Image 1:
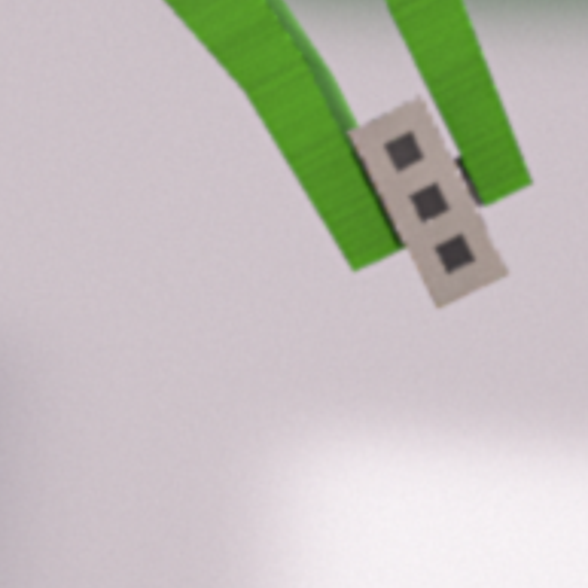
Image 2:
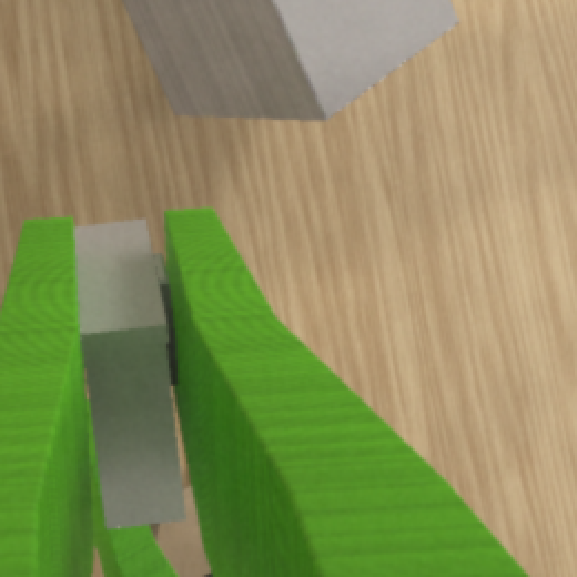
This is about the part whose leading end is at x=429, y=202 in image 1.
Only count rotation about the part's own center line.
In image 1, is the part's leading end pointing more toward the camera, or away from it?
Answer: toward
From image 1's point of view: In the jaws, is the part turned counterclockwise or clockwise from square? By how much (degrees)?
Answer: 0 degrees
